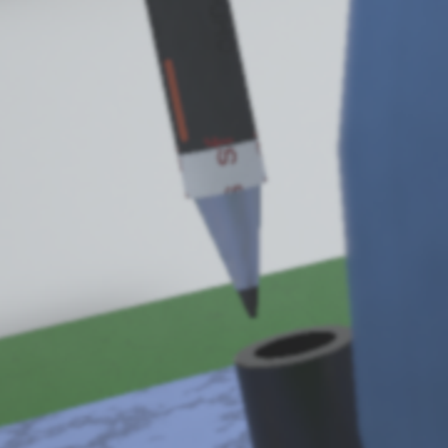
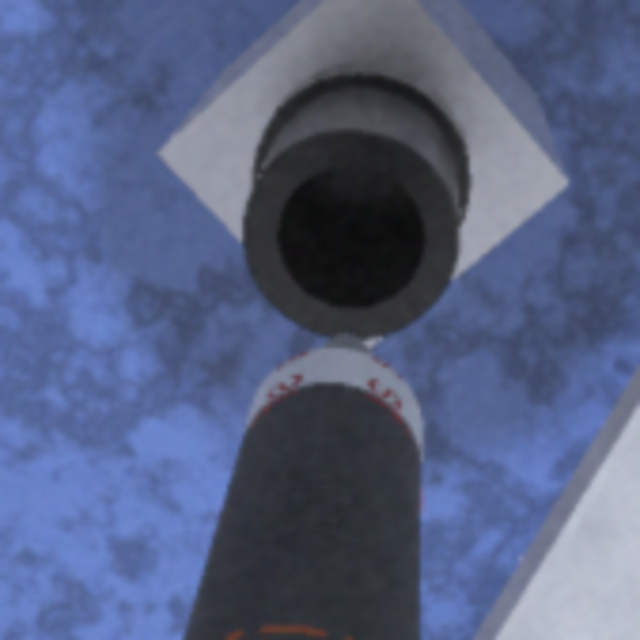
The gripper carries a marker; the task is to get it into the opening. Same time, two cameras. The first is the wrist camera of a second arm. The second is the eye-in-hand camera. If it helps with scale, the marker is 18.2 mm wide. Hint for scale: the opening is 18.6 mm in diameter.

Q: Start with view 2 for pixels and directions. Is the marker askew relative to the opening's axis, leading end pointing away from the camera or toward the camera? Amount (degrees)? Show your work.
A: If it were straight, the marker would be seen about 20° from end-on
It's seen about 20° from end-on
Its tail end leans 20 - 20 = 0°
So: 0°
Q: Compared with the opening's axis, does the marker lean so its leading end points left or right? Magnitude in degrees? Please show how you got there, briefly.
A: Leading end at [350, 334]
50 mm back along its center line: [322, 517]
If it were straight, that would be at [321, 515]
The difference has a component of 1.2 px right
At about 10.91 px/mm, that's 1.2 / 10.91 = 0.1 mm
Its tail end leans asin(0.1 / 50) = 0° that way
So: 0°
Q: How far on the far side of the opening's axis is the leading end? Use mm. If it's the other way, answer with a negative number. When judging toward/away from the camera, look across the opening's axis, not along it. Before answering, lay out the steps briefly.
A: View 2: leading end at [350, 334], opening at [351, 238]
View 1: leading end at [253, 317], opening at [295, 344]
Let g be the gap along the axis, d the offset away from view 2's camera, and s the offset to the right in view 2
s ≈ 1.9 mm
In view 2 it looks 11.6 mm out along the axis: 0.27 g + 0.96 d - 0.02 s = 11.6
In view 1 it looks 7.8 mm out along the axis: 0.97 g + 0.19 d - 0.15 s = 7.8
Solving: g = 6.3 mm, d = 10.3 mm
So: +10.3
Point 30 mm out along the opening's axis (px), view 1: [268, 210]
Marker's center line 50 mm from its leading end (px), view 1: [207, 98]
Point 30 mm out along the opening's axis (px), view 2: [336, 315]
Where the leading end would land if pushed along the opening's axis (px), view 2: [352, 318]
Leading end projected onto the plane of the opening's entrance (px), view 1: [259, 344]
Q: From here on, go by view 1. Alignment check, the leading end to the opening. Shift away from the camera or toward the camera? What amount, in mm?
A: Toward, 7.1 mm
